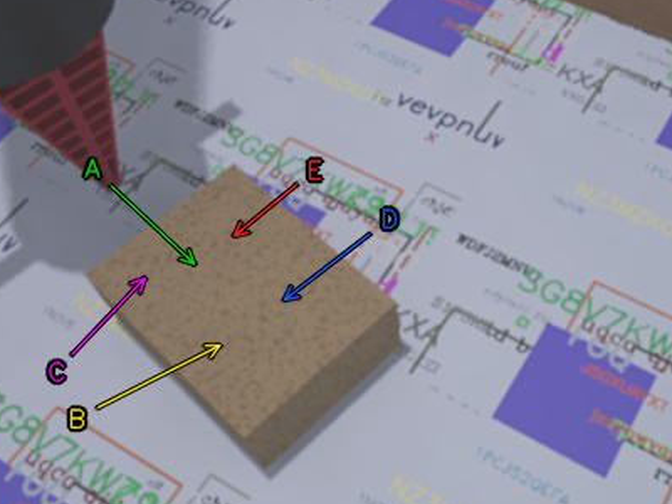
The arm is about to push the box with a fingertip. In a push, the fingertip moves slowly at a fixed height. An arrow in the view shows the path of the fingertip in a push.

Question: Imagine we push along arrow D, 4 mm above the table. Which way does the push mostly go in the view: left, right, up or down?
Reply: left

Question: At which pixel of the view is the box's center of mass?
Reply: (248, 310)

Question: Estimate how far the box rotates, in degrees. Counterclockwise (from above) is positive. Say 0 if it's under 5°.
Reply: 0
